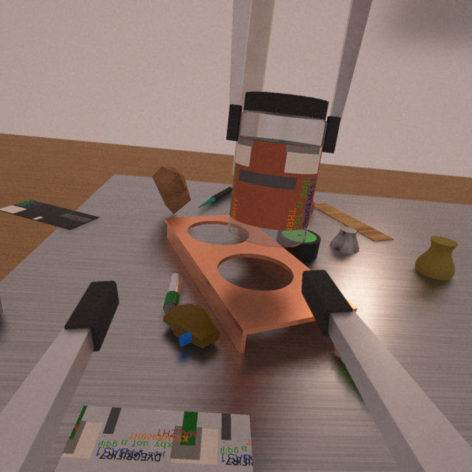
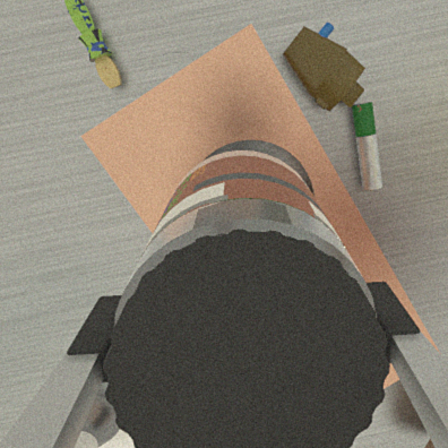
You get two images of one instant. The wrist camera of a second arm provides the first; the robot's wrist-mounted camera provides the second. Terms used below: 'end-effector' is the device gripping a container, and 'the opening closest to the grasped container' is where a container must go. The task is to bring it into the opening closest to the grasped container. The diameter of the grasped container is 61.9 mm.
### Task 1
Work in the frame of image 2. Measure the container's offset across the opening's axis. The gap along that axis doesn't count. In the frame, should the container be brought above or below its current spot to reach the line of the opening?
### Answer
Above
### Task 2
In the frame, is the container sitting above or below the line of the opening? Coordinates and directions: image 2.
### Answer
Below
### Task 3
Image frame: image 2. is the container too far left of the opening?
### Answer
yes
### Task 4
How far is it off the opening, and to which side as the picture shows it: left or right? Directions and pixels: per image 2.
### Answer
4.6 mm to the left
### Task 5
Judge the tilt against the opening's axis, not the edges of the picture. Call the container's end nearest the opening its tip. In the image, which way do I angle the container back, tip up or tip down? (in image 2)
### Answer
Tip down
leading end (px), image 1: [266, 234]
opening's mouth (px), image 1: [255, 270]
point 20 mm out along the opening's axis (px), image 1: [258, 248]
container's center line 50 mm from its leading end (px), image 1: [275, 171]
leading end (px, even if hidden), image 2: [243, 223]
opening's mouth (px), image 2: [251, 205]
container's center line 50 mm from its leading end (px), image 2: [245, 274]
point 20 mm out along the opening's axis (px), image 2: [253, 214]
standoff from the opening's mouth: 3.22 cm
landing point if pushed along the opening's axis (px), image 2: [242, 208]
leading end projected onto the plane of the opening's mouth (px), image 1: [261, 270]
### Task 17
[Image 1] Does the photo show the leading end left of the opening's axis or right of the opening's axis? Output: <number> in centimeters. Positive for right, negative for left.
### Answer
0.46
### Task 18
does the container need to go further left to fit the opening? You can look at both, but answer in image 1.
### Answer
yes
